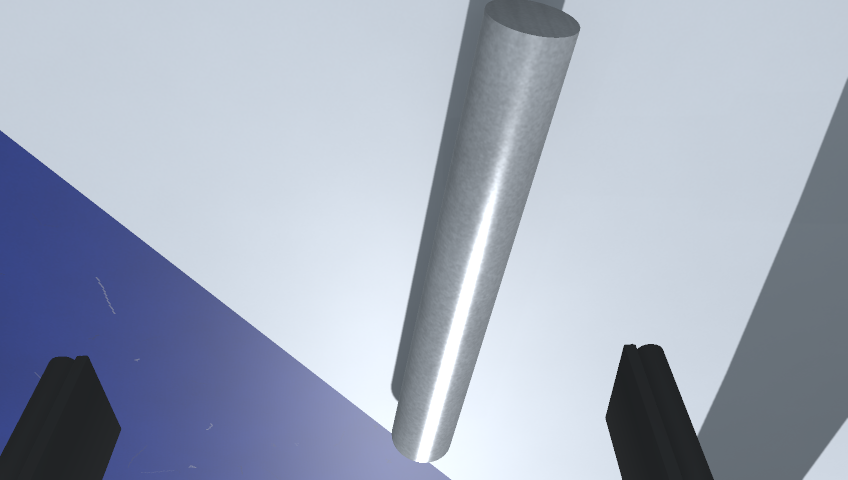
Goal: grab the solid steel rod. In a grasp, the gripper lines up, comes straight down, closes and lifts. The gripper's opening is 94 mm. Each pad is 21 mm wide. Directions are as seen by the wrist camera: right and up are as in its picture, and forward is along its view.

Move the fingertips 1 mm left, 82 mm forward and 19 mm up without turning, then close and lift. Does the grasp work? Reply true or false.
true

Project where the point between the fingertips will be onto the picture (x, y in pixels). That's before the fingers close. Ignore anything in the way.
(381, 267)
